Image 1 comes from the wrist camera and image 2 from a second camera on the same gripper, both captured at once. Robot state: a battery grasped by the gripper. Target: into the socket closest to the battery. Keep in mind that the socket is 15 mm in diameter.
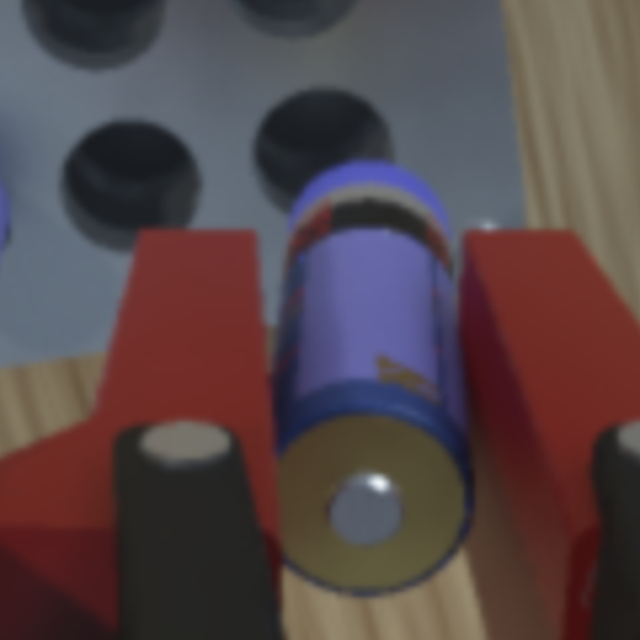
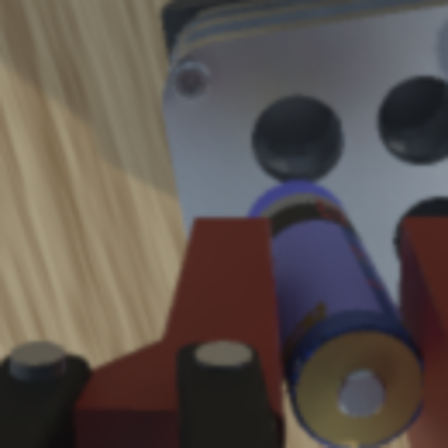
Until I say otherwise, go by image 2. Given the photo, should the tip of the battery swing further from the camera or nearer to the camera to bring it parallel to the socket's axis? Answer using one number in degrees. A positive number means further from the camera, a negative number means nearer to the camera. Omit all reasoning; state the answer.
+1

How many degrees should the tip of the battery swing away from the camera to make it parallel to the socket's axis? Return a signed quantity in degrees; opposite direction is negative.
+1

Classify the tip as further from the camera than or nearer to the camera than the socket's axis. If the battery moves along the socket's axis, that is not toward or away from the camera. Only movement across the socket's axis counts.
further

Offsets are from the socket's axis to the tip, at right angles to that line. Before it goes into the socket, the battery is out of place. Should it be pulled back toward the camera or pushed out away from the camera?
Pulled back

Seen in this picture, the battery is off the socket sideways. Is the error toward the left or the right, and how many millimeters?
Toward the left, 2.5 mm

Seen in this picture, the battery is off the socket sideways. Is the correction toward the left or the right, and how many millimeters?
Toward the right, 2.5 mm

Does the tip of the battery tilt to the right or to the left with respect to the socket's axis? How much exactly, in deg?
5° left

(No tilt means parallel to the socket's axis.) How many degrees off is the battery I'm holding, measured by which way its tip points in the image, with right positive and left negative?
-5°
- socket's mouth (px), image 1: (323, 156)
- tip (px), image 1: (368, 237)
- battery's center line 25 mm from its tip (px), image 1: (367, 351)
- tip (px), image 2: (296, 230)
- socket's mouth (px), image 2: (298, 140)
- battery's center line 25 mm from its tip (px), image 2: (323, 298)
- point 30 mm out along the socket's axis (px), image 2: (308, 195)
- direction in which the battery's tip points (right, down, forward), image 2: [-0.07, -0.35, 0.93]
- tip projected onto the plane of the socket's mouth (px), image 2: (286, 162)
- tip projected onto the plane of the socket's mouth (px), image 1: (342, 122)
